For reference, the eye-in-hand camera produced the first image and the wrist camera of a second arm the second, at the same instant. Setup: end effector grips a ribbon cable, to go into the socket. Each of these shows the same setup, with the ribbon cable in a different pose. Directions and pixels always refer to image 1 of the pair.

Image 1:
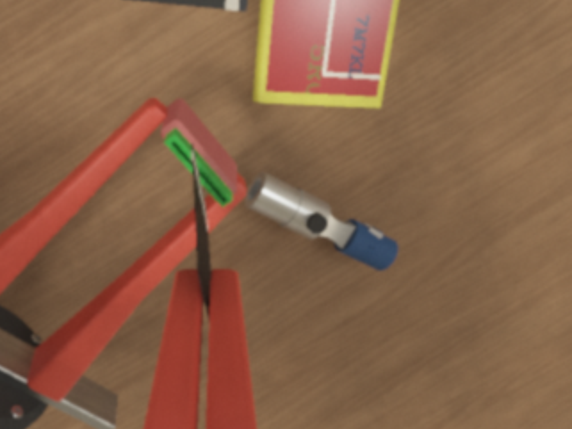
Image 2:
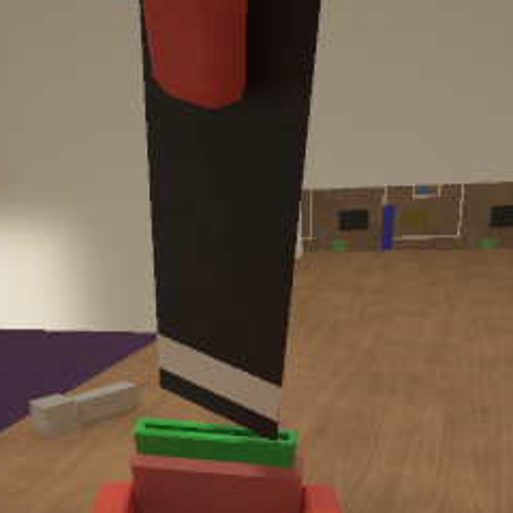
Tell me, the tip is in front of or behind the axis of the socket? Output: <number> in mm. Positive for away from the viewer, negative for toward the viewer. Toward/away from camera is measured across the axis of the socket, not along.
0
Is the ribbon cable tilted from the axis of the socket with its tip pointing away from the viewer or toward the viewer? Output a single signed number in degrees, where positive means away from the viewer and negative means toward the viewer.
1
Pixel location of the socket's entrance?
(199, 173)
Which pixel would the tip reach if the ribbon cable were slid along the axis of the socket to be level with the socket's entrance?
(200, 173)
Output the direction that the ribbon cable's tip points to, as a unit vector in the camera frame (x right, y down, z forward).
[-0.06, -0.64, 0.77]

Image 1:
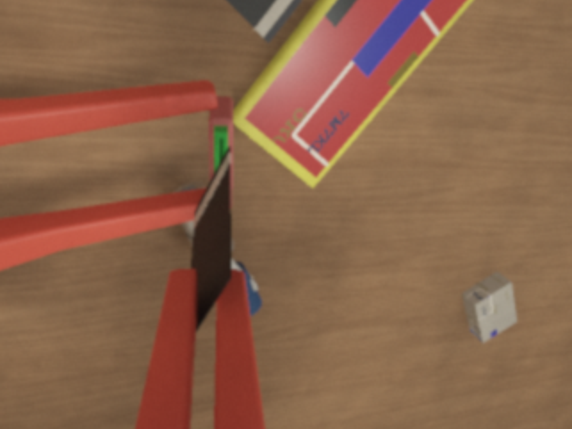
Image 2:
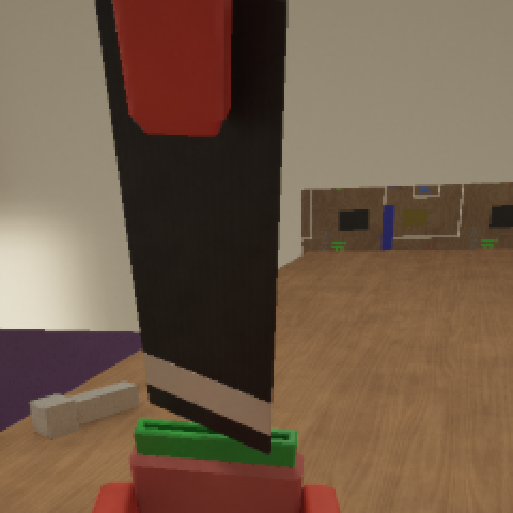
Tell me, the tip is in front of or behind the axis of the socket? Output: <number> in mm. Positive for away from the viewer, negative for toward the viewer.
-1
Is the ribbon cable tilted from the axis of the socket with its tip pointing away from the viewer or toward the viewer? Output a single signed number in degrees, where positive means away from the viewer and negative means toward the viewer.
0
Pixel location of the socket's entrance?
(221, 177)
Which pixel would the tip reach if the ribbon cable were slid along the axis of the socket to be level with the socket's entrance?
(212, 174)
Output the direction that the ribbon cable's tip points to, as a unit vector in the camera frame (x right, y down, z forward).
[0.00, -0.65, 0.76]

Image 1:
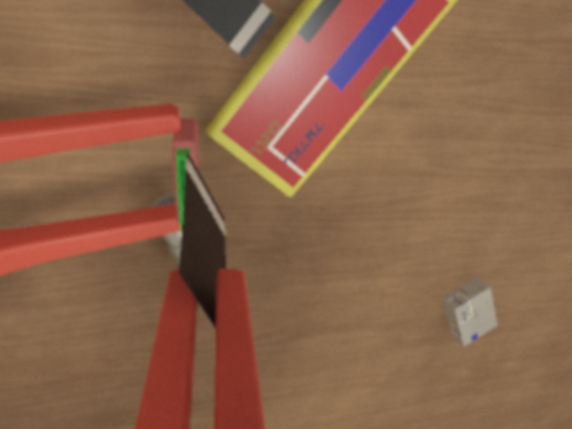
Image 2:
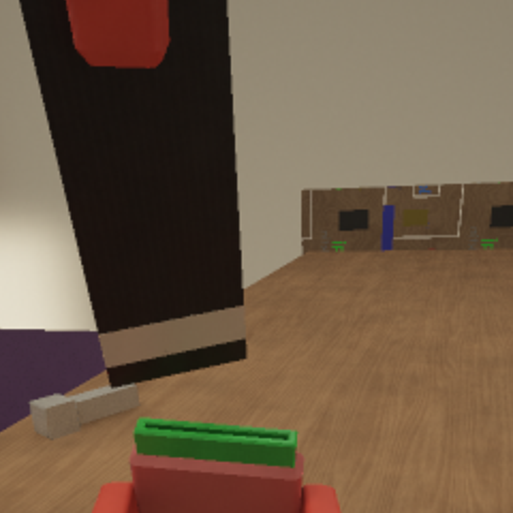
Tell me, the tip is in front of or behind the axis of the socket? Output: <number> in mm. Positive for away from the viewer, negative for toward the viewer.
-8
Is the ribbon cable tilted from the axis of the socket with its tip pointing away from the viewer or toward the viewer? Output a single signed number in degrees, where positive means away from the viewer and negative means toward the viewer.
3
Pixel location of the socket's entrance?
(184, 196)
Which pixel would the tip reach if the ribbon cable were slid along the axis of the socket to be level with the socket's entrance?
(206, 176)
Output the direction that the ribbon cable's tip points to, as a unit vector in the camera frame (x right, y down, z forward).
[-0.02, -0.61, 0.80]
